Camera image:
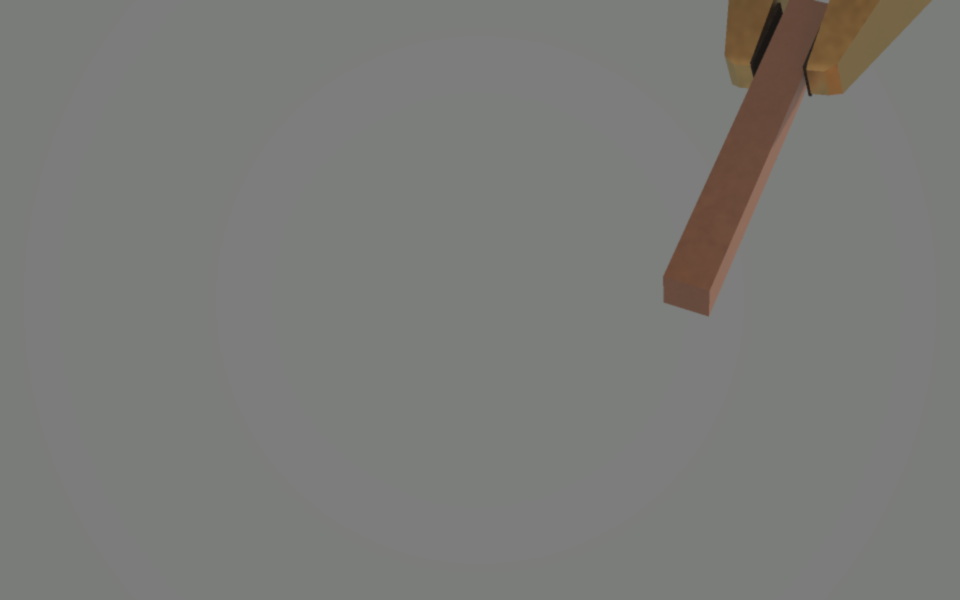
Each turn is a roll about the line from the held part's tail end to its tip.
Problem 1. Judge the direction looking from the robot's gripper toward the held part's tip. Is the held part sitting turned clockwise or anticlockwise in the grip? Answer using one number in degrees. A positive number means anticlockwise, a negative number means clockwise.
13
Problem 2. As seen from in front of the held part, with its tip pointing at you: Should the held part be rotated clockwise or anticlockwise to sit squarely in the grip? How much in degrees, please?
Anticlockwise, 13°
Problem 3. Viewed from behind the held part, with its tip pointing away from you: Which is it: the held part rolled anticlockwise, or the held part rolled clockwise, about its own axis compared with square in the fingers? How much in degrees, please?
Anticlockwise, 13°
